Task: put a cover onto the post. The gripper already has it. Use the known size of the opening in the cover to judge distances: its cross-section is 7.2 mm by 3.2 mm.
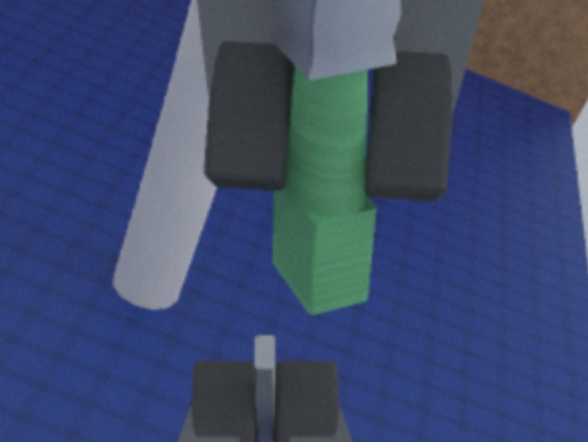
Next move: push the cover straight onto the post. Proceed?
No. Roll the cover 23° clockwise, as seen from its back end. Shift the cover 6.9 mm left and 0.6 mm towards the camera. Then push it straight on.
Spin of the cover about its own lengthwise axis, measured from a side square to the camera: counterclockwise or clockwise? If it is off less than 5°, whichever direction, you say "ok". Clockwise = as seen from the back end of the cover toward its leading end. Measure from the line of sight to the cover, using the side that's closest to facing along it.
Counterclockwise
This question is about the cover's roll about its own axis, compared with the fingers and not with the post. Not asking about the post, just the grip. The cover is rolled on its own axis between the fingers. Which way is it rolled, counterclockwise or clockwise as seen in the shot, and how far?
Counterclockwise, 29°
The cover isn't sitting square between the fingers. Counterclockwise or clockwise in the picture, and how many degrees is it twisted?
Counterclockwise, 29°
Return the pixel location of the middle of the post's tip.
(265, 351)
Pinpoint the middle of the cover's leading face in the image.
(319, 281)
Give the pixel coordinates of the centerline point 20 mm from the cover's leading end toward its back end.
(326, 143)
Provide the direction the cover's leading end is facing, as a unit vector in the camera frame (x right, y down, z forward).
[-0.01, 0.74, 0.67]
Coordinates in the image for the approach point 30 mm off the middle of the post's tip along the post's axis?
(265, 158)
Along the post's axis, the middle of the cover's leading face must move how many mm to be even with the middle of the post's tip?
11.7 mm
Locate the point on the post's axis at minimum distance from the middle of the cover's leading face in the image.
(265, 283)
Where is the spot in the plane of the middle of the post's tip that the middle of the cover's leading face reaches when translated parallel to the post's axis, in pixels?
(316, 350)
